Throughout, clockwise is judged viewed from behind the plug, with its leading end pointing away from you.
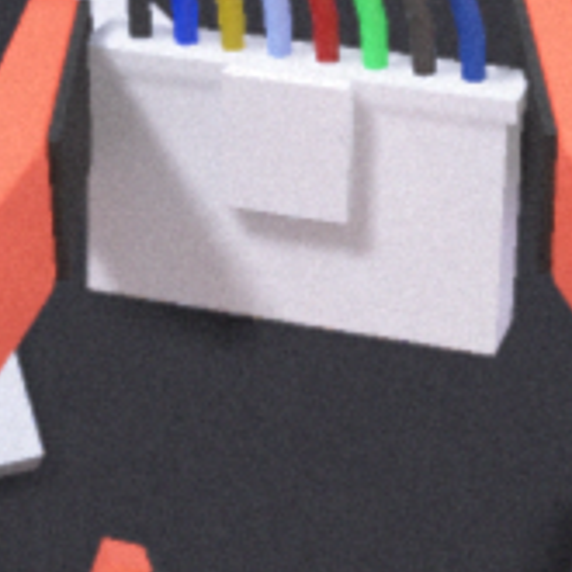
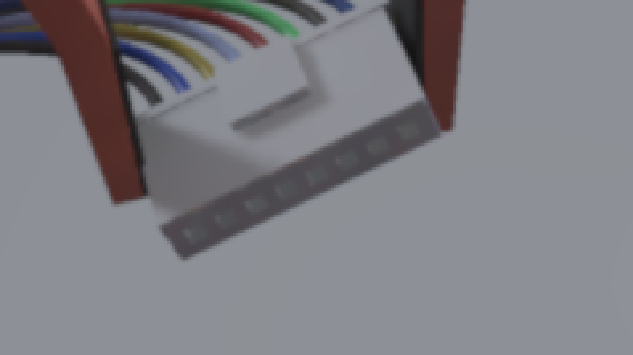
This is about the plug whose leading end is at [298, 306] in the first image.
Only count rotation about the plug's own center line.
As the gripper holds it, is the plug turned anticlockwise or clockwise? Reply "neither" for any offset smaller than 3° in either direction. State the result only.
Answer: Clockwise

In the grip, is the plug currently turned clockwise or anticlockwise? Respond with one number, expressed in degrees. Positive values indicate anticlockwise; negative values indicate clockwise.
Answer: -18.1
